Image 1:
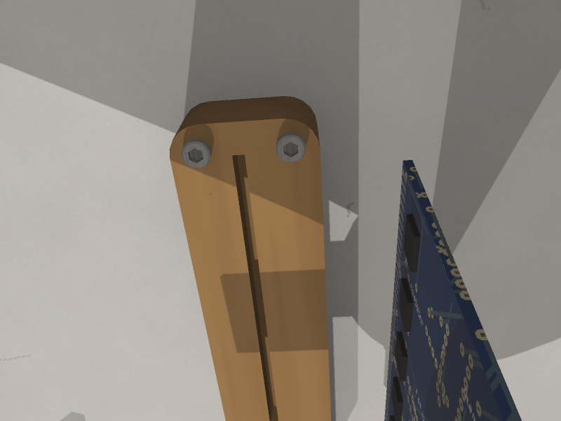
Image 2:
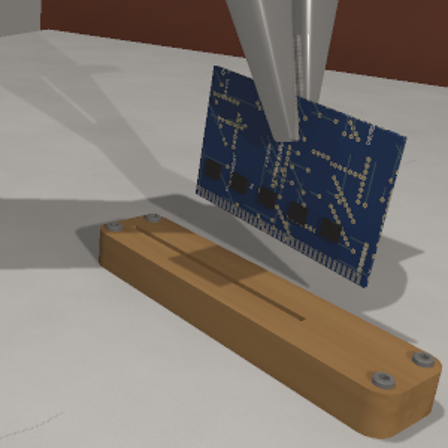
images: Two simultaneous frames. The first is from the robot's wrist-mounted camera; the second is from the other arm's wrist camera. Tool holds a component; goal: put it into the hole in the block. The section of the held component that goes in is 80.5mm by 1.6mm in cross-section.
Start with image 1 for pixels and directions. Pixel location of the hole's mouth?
(259, 314)

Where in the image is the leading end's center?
(395, 320)

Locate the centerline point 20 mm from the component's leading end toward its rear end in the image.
(413, 401)

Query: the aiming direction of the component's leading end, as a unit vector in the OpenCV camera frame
[0.02, -0.57, 0.82]

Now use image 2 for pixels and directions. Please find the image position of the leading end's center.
(272, 235)

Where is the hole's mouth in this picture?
(208, 267)

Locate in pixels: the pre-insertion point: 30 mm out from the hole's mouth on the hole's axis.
(218, 180)

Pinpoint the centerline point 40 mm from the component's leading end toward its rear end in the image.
(294, 126)

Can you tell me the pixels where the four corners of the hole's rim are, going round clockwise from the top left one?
(132, 227), (138, 226), (303, 317), (298, 319)

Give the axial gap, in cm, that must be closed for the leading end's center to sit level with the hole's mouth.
0.46 cm

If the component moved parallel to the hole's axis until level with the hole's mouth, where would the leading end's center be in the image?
(270, 247)

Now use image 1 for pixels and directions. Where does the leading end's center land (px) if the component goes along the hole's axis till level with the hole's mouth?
(391, 306)

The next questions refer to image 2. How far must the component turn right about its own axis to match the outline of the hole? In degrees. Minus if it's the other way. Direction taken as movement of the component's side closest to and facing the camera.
0

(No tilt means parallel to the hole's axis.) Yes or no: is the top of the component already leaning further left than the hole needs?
no

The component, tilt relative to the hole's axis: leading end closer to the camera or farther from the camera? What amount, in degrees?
Farther, 3 deg

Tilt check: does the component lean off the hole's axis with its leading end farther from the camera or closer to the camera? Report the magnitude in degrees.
Farther, 3 deg

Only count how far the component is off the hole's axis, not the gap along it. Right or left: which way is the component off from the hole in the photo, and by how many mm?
Right, 19.8 mm

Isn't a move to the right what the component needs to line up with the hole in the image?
No

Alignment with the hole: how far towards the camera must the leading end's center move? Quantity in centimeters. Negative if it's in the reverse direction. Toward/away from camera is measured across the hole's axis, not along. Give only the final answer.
+2.30

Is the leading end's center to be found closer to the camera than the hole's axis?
No
